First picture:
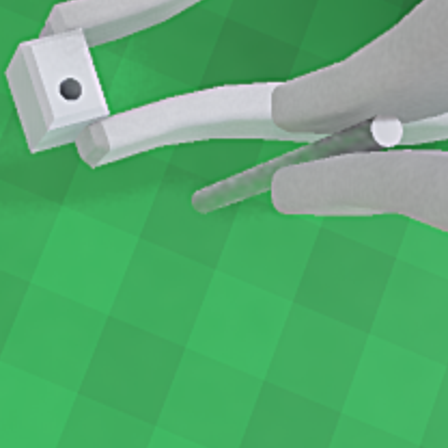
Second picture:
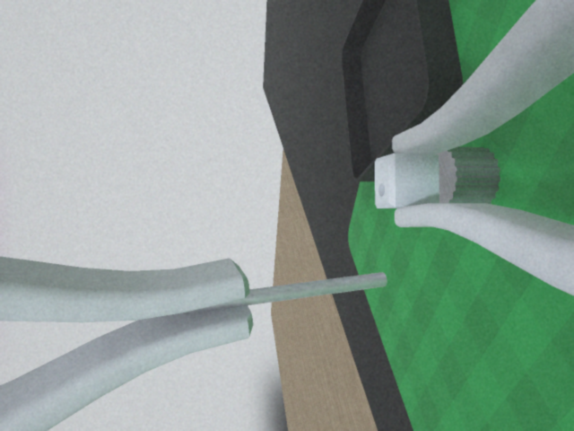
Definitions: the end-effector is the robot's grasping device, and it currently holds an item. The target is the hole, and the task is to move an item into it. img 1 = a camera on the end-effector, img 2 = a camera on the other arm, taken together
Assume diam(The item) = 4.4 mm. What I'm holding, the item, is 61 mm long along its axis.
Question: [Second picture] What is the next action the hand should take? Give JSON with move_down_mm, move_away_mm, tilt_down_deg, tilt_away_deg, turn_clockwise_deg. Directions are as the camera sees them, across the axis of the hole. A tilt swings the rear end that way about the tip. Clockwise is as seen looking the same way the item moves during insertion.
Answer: {"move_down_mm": -29.7, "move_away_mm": 14.4, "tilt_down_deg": -4, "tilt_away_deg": 1, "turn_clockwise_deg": 0}
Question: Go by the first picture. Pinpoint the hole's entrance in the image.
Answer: (70, 89)
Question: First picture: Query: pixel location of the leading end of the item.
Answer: (202, 201)
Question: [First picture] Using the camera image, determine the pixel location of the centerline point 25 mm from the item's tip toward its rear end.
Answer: (262, 178)
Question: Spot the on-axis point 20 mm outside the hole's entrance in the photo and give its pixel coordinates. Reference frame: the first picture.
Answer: (96, 53)
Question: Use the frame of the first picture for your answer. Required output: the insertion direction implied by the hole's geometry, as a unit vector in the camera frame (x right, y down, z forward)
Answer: [-0.16, 0.17, 0.97]
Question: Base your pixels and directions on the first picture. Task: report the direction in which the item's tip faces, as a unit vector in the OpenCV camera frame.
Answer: [-0.20, 0.11, 0.97]
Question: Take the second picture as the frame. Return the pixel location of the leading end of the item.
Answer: (383, 279)
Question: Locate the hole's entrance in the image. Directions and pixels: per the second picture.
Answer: (381, 189)
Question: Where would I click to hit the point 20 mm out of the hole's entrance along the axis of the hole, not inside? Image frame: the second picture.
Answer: (328, 189)
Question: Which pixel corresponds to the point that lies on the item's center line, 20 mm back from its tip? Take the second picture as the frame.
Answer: (324, 287)
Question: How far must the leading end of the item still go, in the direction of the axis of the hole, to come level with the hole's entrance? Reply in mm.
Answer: 8 mm
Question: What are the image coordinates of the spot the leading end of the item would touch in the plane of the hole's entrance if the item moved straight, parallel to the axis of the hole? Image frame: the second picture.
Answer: (406, 278)
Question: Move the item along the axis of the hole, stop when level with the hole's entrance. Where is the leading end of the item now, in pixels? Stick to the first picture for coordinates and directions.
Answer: (188, 210)
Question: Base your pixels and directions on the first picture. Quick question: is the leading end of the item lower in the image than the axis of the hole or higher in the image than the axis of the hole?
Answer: lower
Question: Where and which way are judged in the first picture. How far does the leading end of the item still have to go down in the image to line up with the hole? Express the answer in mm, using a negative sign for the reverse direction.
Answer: -23
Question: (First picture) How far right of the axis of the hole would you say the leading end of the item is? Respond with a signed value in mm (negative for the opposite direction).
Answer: +23
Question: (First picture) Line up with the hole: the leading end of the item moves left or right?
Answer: left
